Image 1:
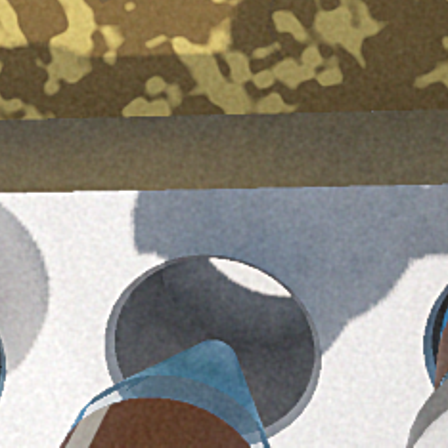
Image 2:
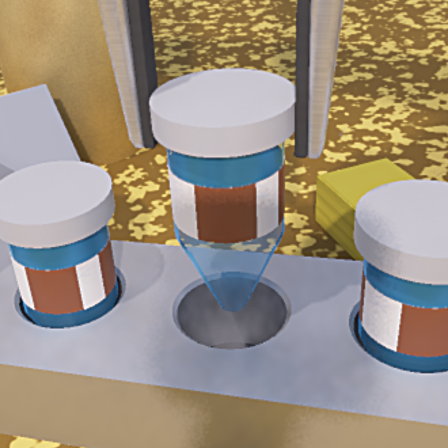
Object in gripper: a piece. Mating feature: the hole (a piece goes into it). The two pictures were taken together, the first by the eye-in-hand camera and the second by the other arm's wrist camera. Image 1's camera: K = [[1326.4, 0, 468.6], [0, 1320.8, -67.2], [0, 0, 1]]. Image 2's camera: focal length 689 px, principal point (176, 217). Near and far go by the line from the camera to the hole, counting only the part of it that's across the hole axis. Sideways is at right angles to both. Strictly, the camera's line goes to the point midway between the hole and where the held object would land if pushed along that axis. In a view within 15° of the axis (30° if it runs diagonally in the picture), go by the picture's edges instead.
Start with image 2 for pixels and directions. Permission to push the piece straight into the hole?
Yes. It's lined up and straight, so slide it straight in.

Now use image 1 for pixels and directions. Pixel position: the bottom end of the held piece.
(213, 360)

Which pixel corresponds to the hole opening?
(212, 353)

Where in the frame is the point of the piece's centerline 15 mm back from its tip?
(183, 435)

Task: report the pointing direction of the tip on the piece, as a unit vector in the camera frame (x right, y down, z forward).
[0.04, -0.25, 0.97]

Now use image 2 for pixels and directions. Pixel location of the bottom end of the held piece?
(233, 303)

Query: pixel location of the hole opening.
(231, 307)

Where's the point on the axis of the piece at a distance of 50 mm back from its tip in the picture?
(222, 99)

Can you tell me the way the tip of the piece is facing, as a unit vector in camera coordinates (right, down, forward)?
[0.08, 0.84, 0.54]

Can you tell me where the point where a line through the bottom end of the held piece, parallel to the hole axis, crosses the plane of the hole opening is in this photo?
(233, 308)

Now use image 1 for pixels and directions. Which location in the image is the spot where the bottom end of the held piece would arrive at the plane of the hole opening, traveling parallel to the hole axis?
(216, 354)
